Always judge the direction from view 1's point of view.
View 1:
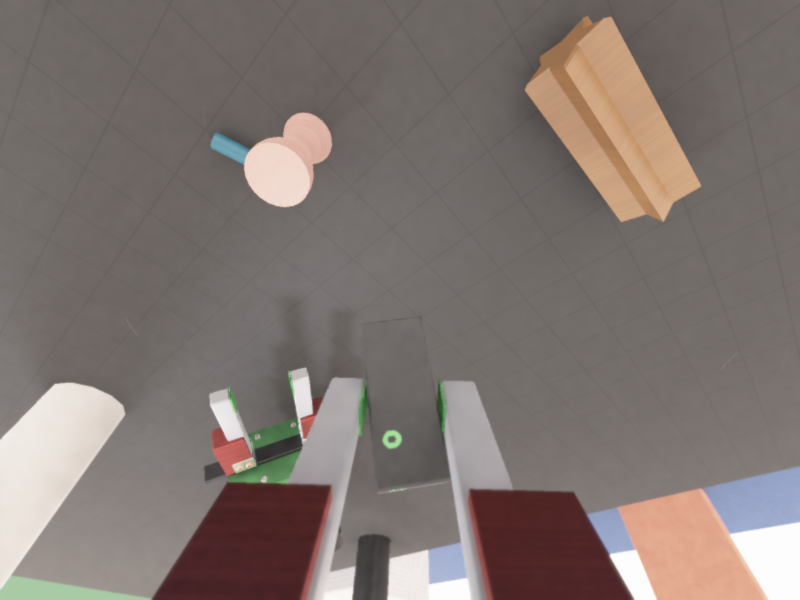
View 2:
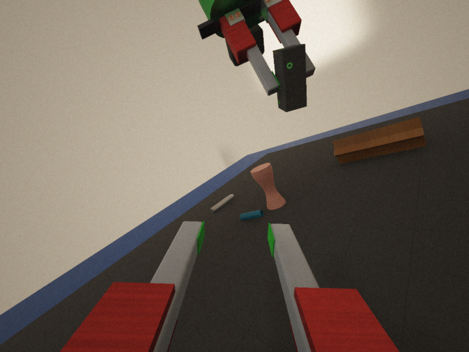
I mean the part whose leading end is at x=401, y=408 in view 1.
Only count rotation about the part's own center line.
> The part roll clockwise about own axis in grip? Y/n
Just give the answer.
no
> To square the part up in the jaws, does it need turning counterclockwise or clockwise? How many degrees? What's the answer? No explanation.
clockwise, 10°
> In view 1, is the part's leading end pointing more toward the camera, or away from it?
away
